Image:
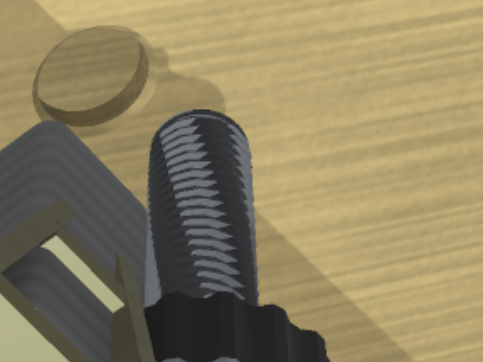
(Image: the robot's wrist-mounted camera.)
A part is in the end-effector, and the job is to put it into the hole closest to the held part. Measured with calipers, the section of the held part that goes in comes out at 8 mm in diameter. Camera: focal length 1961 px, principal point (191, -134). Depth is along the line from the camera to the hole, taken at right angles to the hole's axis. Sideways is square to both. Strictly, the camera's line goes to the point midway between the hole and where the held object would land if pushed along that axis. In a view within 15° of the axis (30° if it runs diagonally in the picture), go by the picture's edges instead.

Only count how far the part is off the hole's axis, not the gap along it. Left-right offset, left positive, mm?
-4.2 mm

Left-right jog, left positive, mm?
4.2 mm

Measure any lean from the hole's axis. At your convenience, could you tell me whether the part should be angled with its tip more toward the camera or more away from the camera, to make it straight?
Toward

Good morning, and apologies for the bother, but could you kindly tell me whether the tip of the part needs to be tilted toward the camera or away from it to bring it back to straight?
Toward

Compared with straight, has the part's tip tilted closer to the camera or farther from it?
Farther from the camera.

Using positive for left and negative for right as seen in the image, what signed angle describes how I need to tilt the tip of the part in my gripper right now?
15.8°

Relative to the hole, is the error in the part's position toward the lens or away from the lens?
Away from the lens

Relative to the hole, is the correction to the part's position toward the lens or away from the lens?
Toward the lens
